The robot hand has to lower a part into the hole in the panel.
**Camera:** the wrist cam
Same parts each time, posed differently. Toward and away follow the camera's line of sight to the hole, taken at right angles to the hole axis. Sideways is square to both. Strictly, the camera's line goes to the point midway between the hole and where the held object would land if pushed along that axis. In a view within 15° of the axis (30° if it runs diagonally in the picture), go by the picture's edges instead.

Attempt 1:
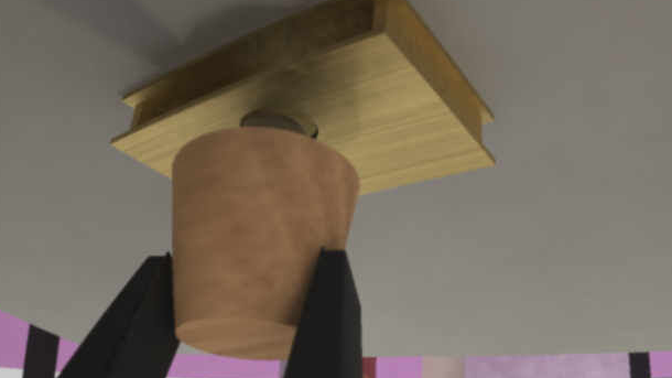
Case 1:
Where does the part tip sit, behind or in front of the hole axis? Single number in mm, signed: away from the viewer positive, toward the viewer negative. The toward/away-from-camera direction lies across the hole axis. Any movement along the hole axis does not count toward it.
-1

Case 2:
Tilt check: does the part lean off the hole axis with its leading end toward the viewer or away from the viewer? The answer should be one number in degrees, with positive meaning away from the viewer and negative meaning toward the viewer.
4.1

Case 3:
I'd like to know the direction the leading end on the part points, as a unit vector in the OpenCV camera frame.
[-0.03, -0.92, 0.38]

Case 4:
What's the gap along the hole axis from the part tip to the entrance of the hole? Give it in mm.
2 mm

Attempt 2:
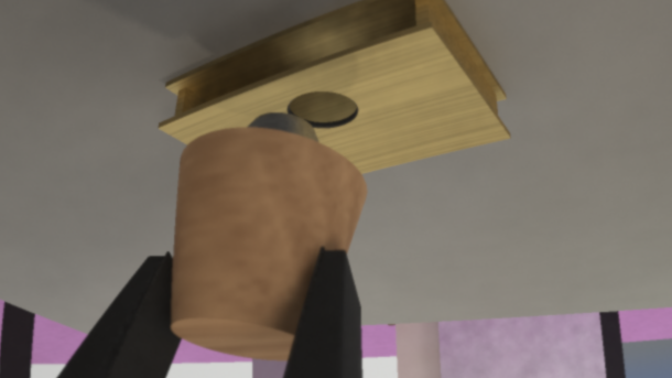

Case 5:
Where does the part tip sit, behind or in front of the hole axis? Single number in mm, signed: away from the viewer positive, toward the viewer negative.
-13

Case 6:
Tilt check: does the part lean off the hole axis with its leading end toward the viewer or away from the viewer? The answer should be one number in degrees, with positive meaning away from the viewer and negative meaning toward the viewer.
4.1

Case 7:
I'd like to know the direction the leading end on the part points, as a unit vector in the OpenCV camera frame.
[0.06, -0.93, 0.37]

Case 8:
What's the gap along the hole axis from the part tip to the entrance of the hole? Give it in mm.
14 mm

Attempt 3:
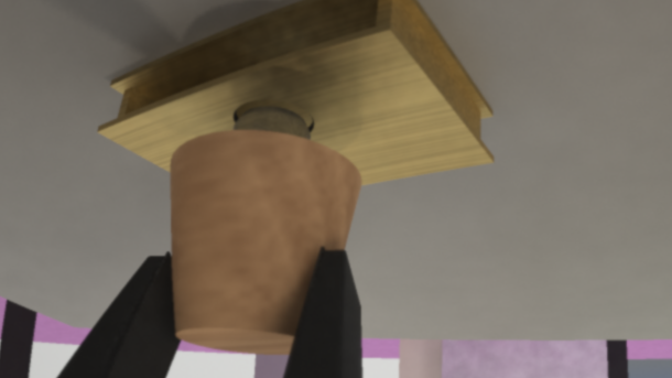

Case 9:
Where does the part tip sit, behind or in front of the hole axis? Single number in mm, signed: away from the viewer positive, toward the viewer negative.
0

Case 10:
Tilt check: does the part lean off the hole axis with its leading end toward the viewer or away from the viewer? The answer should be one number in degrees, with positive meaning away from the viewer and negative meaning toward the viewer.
0.0

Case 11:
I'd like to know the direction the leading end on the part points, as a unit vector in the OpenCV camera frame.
[0.01, -0.96, 0.28]

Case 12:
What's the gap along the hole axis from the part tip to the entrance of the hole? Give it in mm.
0 mm

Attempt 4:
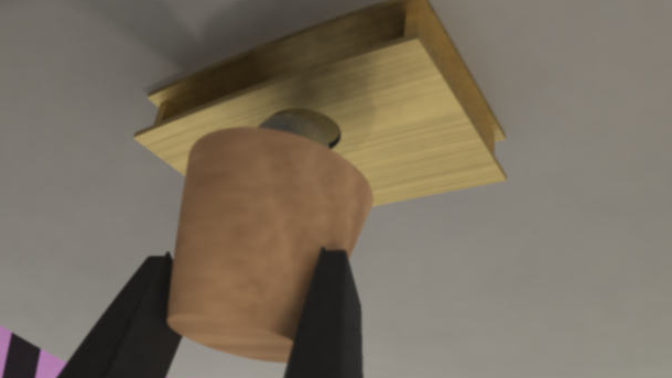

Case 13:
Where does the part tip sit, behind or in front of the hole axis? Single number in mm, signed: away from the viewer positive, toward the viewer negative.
-6

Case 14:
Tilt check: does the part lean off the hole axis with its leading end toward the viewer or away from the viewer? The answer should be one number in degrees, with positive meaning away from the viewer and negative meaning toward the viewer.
-2.3

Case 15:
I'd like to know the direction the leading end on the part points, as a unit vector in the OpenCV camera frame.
[0.13, -0.91, 0.39]

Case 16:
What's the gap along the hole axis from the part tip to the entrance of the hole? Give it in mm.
5 mm

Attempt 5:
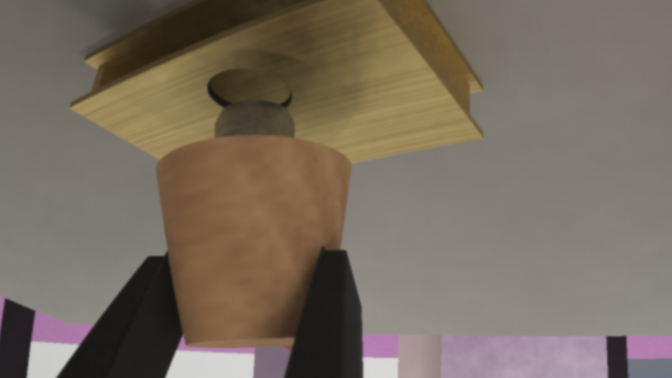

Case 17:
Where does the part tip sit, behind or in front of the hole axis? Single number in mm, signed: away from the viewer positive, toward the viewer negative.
5

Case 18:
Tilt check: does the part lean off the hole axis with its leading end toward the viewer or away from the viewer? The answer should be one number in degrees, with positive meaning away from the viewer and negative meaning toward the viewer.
-5.4

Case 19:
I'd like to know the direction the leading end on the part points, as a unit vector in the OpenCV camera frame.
[-0.08, -0.99, 0.15]

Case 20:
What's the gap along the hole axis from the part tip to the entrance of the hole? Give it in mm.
2 mm

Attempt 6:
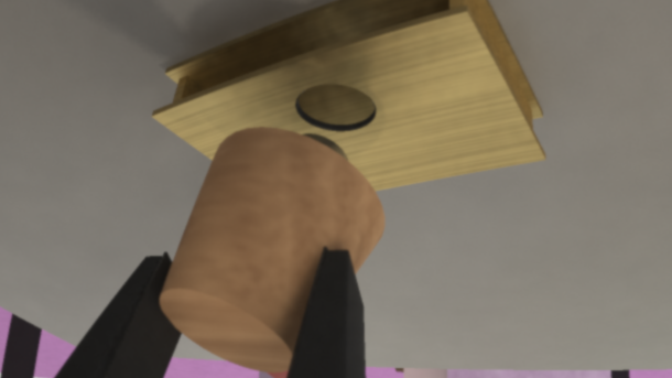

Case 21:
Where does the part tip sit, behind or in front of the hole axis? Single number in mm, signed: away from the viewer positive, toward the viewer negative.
10

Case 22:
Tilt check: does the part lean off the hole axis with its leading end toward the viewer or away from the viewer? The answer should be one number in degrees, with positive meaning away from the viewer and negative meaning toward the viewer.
10.3

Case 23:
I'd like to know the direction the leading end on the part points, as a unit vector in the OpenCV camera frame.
[0.26, -0.79, 0.55]

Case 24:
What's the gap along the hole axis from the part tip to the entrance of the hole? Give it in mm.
7 mm

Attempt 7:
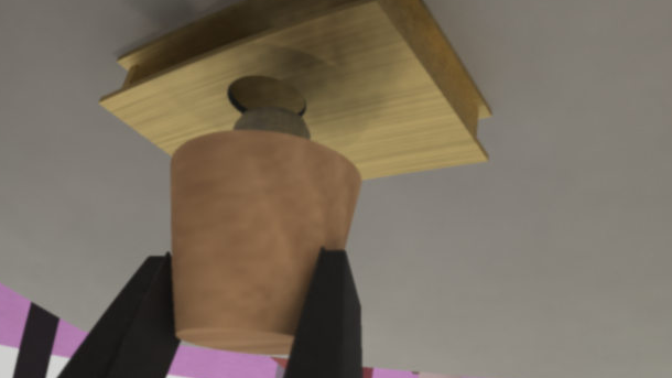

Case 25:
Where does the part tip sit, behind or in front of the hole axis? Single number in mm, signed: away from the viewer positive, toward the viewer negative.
1

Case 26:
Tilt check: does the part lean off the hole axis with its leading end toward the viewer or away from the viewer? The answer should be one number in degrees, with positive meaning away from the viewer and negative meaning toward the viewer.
-2.5

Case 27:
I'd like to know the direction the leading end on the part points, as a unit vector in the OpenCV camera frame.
[0.01, -0.96, 0.28]

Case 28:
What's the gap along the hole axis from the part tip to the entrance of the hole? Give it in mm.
4 mm

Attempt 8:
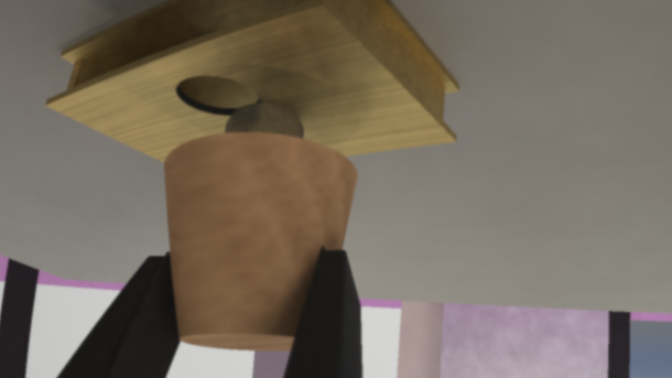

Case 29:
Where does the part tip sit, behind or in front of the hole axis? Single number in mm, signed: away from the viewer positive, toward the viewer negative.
5

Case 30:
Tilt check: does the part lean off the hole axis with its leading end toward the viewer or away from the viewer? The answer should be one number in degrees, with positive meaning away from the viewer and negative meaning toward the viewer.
2.7

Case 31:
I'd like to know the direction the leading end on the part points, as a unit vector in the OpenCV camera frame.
[-0.02, -0.97, 0.22]

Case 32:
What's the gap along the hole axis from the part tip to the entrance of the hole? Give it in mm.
1 mm
